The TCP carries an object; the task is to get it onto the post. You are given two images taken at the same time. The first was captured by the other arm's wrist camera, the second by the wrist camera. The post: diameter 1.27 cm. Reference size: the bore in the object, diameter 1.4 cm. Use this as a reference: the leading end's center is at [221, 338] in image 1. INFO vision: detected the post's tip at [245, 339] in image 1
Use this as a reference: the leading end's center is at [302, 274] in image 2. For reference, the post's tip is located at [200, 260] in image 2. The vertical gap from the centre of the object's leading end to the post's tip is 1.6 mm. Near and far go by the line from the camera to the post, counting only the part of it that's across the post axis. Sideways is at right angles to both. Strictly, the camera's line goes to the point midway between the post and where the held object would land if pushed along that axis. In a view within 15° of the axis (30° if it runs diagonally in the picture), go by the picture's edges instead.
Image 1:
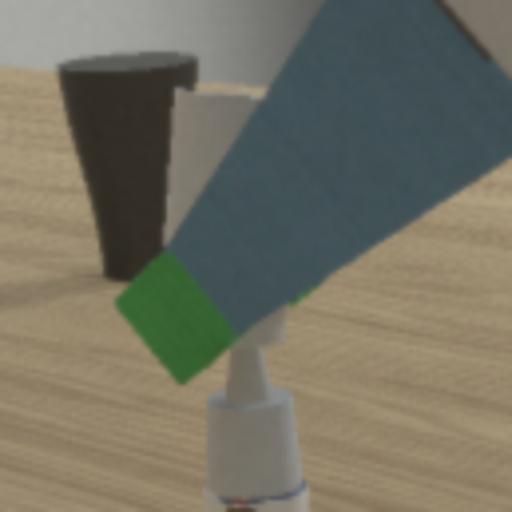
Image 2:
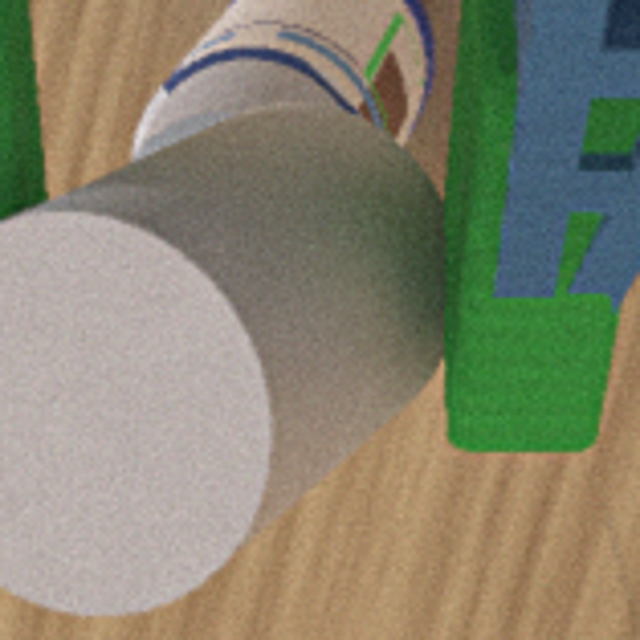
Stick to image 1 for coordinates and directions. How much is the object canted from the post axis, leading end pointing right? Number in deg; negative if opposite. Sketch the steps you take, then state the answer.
Leading end at [221, 338]
30 mm back along its center line: [237, 105]
If it were straight, that would be at [207, 108]
The difference has a component of 30.2 px right
At about 7.8 px/mm, that's 30.2 / 7.8 = 3.9 mm
Its rear end leans asin(3.9 / 30) = 7° that way, so its leading end points left
Answer: -7
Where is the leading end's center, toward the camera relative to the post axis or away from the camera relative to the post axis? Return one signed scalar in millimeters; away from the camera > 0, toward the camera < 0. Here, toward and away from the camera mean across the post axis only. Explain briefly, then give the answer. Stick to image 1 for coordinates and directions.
Image 1: leading end at [221, 338], post at [245, 339]
Image 2: leading end at [302, 274], post at [200, 260]
Let g be the gap along the axis, d the offset away from image 1's camera, and s the offset to the right in image 1
s ≈ -3.1 mm
In image 1 it looks 0.4 mm out along the axis: 0.97 g + 0.25 d = 0.4
In image 2 it looks -2.3 mm out along the axis: 0.27 g + 0.88 d - 0.39 s = -2.3
Solving: g = 1.6 mm, d = -4.5 mm
Answer: -4.5
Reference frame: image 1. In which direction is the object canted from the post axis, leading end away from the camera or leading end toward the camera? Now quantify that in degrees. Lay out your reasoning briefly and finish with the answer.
If it were straight, the object would be seen about 76° from end-on
It's seen about 83° from end-on
Its rear end leans 83 - 76 = 7° away from the camera, so its leading end points toward the camera
Answer: Toward, 7 degrees
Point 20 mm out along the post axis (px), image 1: [236, 189]
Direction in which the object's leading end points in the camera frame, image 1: [-0.07, 1.00, -0.02]
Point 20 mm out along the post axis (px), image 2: [133, 365]
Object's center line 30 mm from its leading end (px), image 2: [92, 411]
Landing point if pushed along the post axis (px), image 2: [306, 267]
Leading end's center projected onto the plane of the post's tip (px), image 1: [222, 349]
